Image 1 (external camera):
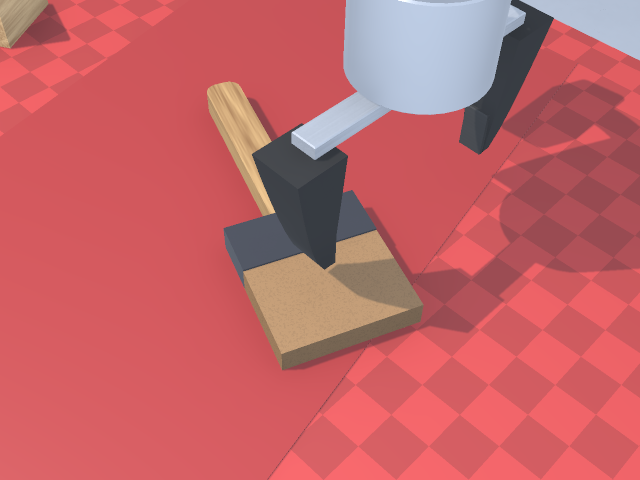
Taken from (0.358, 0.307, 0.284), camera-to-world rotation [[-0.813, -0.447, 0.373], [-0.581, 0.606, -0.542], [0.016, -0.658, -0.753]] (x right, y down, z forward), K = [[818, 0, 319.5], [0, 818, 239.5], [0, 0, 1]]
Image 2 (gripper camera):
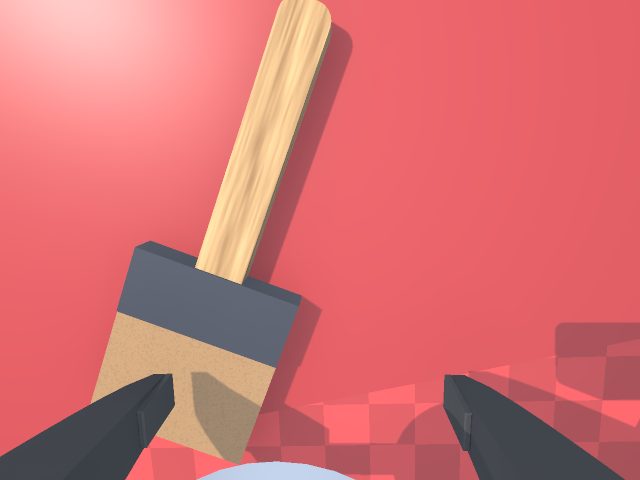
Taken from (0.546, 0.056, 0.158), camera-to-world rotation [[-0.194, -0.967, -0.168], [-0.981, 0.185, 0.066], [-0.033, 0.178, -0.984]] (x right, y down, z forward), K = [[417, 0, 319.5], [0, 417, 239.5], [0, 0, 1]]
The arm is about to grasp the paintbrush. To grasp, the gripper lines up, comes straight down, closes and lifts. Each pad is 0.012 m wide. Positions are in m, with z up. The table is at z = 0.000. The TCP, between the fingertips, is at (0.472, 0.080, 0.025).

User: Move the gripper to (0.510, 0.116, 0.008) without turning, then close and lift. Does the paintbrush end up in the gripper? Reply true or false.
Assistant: true
